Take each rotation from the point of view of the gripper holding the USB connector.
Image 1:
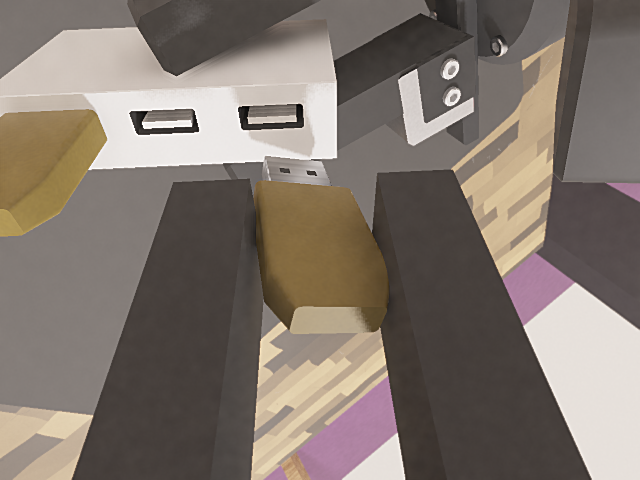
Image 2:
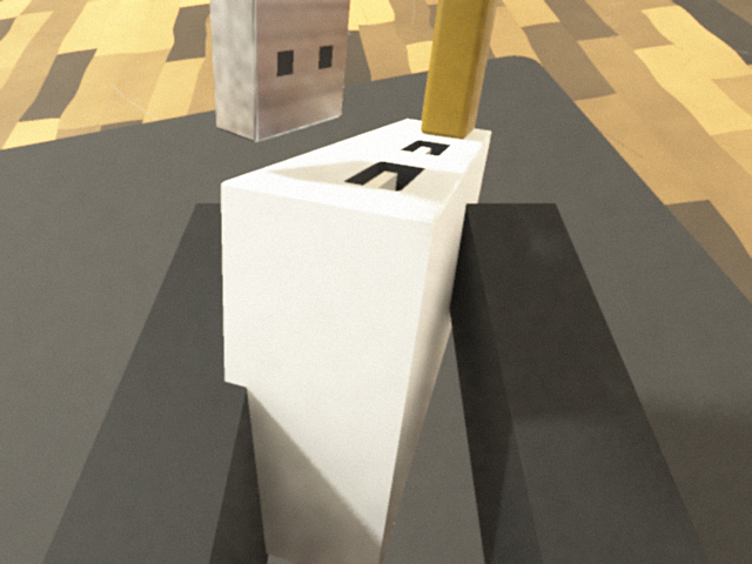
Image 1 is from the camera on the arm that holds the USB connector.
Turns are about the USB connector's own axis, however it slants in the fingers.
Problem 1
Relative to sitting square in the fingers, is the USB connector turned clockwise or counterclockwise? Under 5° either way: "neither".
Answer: Clockwise
